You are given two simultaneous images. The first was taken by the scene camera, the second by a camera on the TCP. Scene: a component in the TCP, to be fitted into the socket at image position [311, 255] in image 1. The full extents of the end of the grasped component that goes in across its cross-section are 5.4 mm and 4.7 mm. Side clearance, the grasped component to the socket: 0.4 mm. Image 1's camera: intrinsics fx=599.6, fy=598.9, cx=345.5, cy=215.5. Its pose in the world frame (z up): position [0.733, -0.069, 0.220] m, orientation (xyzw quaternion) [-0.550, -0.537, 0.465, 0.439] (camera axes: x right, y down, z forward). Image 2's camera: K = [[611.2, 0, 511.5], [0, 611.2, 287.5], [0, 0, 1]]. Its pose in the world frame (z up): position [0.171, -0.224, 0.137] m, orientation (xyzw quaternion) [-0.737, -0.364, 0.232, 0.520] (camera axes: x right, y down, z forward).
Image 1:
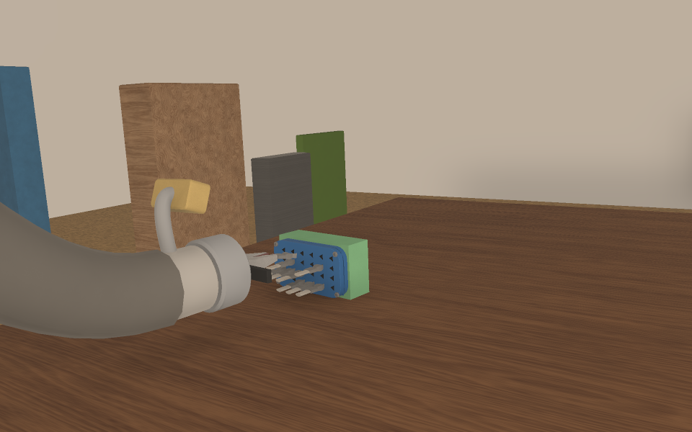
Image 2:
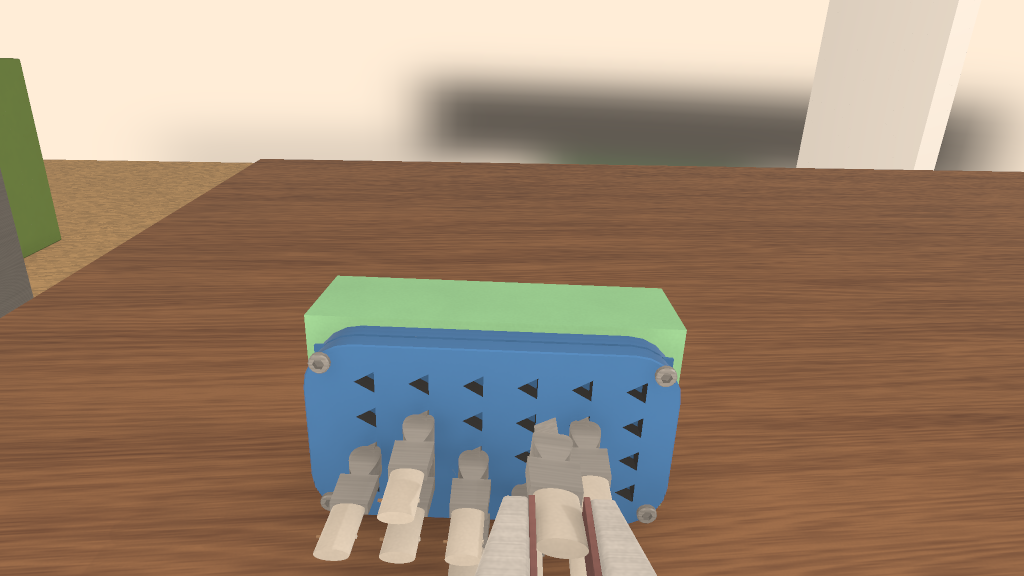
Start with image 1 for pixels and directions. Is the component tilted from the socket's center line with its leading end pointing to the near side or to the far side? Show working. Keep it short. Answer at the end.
Leading end at (295, 255)
20 mm back along its center line: (282, 255)
If it were straight, that would be at (282, 259)
The difference has a component of 0.7 px to the near side
At about 0.61 px/mm, that's 0.7 / 0.61 = 1.1 mm
Its tail end leans asin(1.1 / 20) = 3° that way, so its leading end points to the far side
=> Far side

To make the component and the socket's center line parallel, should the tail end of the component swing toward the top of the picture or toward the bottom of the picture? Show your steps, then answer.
Leading end at (295, 255)
20 mm back along its center line: (282, 255)
If it were straight, that would be at (282, 259)
The difference has a component of 3.0 px toward the top of the picture
At about 0.91 px/mm, that's 3.0 / 0.91 = 3.3 mm
Its tail end leans asin(3.3 / 20) = 9° that way, so its leading end points toward the bottom of the picture
=> Down

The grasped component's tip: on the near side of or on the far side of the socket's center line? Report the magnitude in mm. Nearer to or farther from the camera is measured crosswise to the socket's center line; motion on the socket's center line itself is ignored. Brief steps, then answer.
Image 1: leading end at (295, 255), socket at (311, 255)
Image 2: leading end at (547, 426), socket at (530, 388)
Let g be the gap along the axis, d the offset away from image 1's camera, and s the offset downward in image 1
s ≈ -5.0 mm
In image 1 it looks 17.0 mm out along the axis: 0.72 g + 0.7 d = 17.0
In image 2 it looks 3.6 mm across the axis (right is positive): -0.96 d + 0.26 s = 3.6
Solving: g = 28.6 mm, d = -5.1 mm
=> Near side, 5.1 mm

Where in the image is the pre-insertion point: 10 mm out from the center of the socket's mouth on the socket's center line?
(305, 256)

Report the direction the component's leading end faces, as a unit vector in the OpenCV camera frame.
[0.64, 0.01, 0.77]

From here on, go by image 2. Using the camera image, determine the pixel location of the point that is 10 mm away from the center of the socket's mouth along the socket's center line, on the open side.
(531, 407)

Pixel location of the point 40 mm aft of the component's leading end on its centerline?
(559, 522)

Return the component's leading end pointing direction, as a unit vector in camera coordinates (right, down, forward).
[0.01, -0.18, 0.98]

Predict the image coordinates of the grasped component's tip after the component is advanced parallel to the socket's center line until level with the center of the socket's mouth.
(543, 368)

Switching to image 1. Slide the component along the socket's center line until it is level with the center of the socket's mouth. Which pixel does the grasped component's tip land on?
(313, 249)

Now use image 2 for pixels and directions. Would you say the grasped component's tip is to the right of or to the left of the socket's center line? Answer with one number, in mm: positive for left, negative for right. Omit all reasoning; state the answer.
-3.7

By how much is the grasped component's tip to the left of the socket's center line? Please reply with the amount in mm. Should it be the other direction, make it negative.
-3.7
